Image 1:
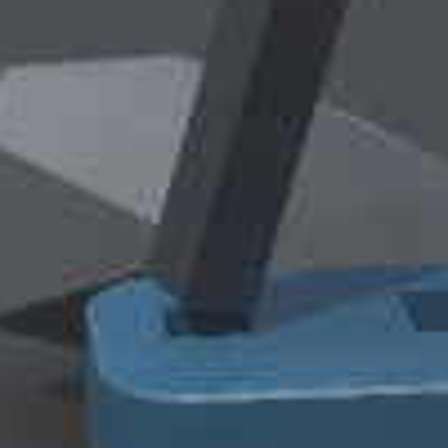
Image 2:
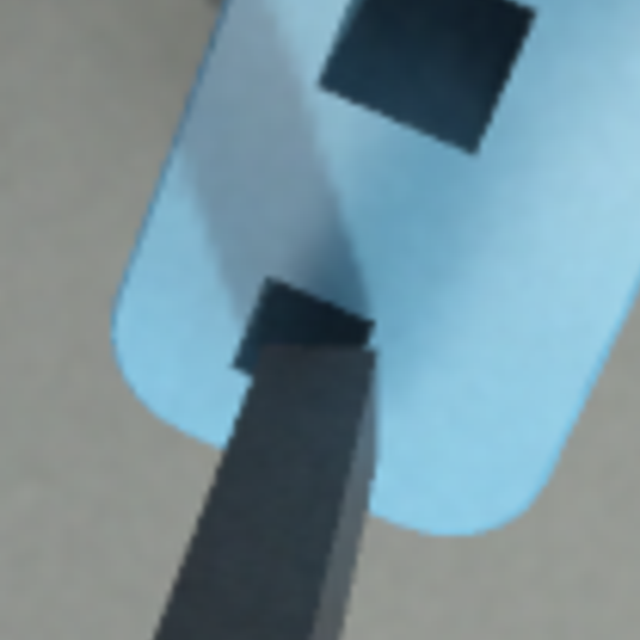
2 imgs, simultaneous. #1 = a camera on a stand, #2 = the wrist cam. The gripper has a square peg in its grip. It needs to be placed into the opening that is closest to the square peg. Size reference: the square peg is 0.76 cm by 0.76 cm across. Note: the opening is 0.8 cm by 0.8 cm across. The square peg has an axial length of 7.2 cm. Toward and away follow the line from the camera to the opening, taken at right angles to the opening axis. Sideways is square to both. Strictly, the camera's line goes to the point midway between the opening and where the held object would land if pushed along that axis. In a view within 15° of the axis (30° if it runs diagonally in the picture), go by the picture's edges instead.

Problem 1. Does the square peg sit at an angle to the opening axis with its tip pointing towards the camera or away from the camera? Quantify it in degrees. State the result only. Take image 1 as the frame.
away, 2°
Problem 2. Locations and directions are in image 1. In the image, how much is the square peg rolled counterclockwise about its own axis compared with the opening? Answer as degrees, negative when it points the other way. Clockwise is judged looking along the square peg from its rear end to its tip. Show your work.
Across its tip, its midline runs from [162, 289] to [234, 293]
Matched to the opening, that would run from [158, 282] to [239, 300]
So it's rolled about 22° counterclockwise
=> 22
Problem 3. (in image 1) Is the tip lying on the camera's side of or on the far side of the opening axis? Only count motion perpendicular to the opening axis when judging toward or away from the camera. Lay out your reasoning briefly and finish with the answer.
Image 1: tip at [198, 291], opening at [207, 320]
Image 2: tip at [321, 401], opening at [302, 345]
Let g be the gap along the axis, d the offset away from image 1's camera, and s the offset to the right in image 1
s ≈ -0.8 mm
In image 1 it looks 2.6 mm out along the axis: 0.94 g + 0.35 d = 2.6
In image 2 it looks 2.7 mm across the axis (right is positive): -1.0 d + 0.04 s = 2.7
Solving: g = 3.8 mm, d = -2.7 mm
=> camera's side
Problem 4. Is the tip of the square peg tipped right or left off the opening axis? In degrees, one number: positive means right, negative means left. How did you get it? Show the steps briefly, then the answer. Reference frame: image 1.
Tip at [198, 291]
20 mm back along its center line: [258, 89]
If it were straight, that would be at [196, 80]
The difference has a component of 62.1 px right
At about 11.28 px/mm, that's 62.1 / 11.28 = 5.5 mm
Its rear end leans asin(5.5 / 20) = 16° that way, so its tip points left
=> -16
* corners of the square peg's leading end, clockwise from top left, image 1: [144, 271], [216, 275], [253, 312], [181, 308]
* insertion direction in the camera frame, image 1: [0.03, 0.95, 0.32]
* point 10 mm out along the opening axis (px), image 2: [265, 422]
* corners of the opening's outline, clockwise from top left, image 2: [266, 275], [377, 322], [337, 414], [229, 367]
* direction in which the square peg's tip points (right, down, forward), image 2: [0.03, -0.25, 0.97]
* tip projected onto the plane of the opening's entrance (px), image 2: [334, 373]
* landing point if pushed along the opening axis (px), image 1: [199, 331]
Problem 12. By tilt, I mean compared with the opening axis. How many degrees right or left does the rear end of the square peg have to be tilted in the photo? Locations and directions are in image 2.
3° left.
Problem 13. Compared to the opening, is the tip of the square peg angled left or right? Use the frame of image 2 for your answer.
Left.
